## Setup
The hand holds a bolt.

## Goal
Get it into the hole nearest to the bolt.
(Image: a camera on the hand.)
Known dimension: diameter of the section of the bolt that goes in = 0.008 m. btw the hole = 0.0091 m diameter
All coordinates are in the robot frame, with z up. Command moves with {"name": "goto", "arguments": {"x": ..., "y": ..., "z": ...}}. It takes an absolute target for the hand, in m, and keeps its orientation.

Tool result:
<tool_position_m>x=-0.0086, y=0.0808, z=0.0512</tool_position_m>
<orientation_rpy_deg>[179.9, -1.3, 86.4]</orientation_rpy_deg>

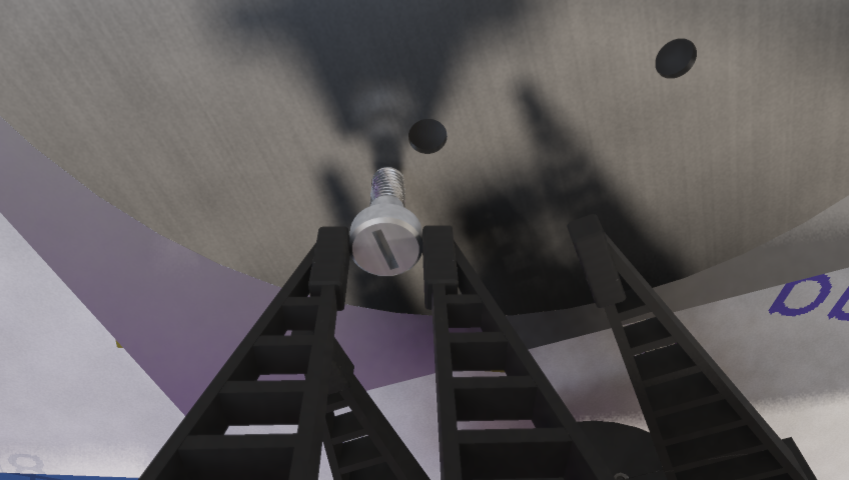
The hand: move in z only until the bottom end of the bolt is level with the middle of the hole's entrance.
{"name": "goto", "arguments": {"x": -0.0086, "y": 0.0808, "z": 0.0482}}
